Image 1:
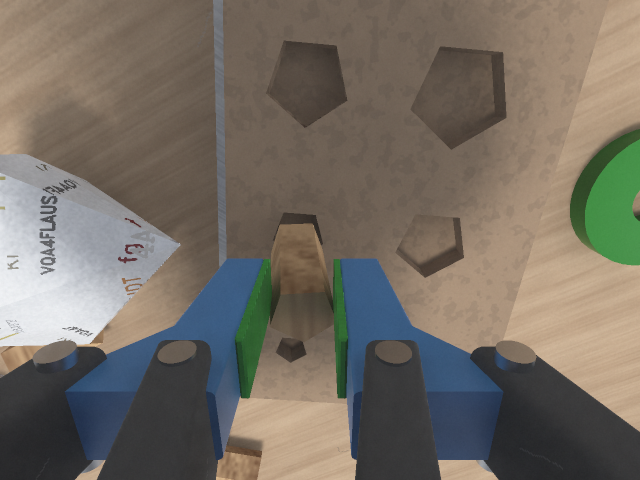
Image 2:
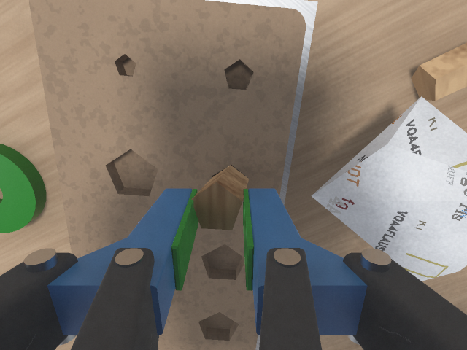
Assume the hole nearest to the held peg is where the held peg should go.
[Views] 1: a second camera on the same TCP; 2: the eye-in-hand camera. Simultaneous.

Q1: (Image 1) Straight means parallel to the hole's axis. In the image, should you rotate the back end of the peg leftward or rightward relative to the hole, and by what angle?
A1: Leftward, 8°
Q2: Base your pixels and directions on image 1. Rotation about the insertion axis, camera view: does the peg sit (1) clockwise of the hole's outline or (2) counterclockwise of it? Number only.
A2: 2
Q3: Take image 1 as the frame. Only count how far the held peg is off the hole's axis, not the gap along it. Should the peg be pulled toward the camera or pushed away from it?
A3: pulled
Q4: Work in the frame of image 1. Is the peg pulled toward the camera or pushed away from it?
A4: pushed
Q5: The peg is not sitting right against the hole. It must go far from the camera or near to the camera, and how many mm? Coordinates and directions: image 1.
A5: Near to the camera, by 1 mm.
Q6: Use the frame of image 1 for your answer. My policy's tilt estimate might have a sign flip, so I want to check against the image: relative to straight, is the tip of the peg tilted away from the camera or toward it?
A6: The tip is tilted toward the camera.
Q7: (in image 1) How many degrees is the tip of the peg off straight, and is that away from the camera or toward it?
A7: 8°, toward the camera
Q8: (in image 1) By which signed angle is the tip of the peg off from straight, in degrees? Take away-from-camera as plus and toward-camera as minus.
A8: -8°
